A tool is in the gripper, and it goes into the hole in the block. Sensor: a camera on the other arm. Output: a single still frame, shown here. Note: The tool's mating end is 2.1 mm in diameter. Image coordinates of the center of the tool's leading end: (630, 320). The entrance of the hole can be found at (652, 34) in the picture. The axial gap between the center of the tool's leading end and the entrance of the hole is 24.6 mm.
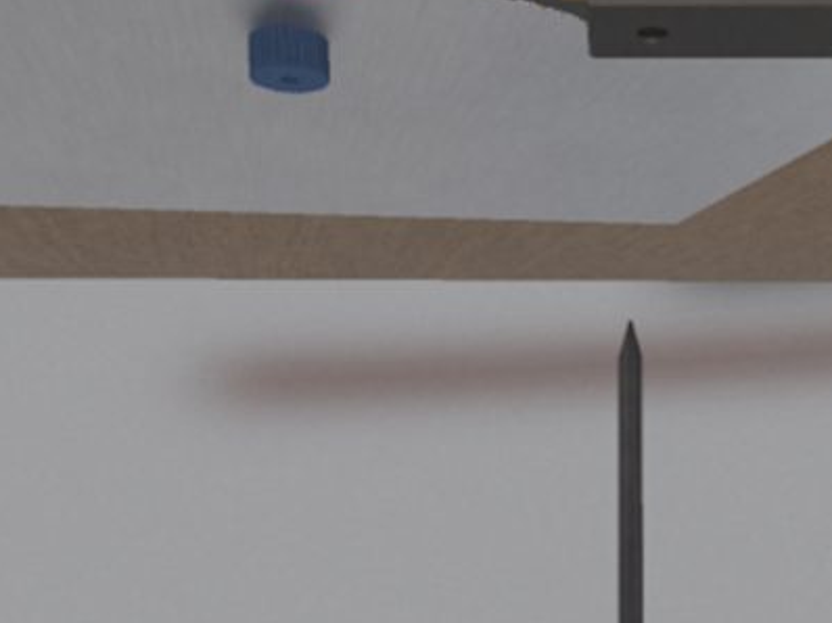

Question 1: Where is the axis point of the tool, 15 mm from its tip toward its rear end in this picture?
(630, 499)
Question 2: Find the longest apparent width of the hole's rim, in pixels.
31 px
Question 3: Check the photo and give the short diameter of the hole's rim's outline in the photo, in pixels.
13 px
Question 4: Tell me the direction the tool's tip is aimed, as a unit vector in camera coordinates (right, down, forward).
[0.00, -1.00, 0.08]
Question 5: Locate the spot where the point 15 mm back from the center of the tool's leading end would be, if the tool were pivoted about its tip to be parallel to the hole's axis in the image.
(630, 499)
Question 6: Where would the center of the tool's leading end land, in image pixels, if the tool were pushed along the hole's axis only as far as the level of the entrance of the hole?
(630, 39)
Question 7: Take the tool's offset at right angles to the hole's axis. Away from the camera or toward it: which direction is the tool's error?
Away from the camera.
